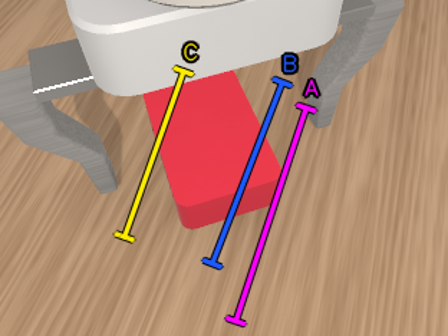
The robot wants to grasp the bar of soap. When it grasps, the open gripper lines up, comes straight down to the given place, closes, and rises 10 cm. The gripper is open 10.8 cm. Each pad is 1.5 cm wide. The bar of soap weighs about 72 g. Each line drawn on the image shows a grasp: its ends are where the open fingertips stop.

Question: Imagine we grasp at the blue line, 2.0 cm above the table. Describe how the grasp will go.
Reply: It slips out as the fingers close.
